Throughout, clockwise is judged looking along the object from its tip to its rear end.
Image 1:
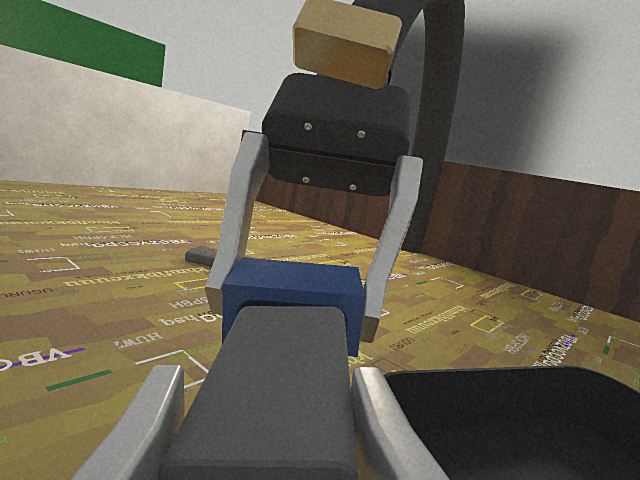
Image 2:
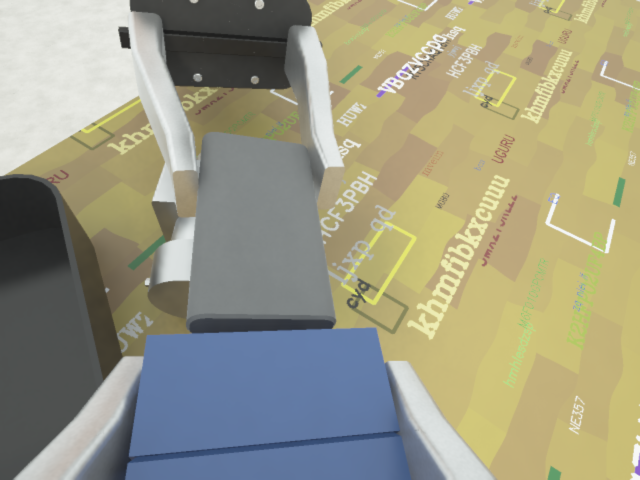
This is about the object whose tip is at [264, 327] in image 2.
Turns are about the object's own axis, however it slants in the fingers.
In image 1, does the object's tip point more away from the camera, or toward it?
Away
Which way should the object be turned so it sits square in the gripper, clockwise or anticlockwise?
Anticlockwise
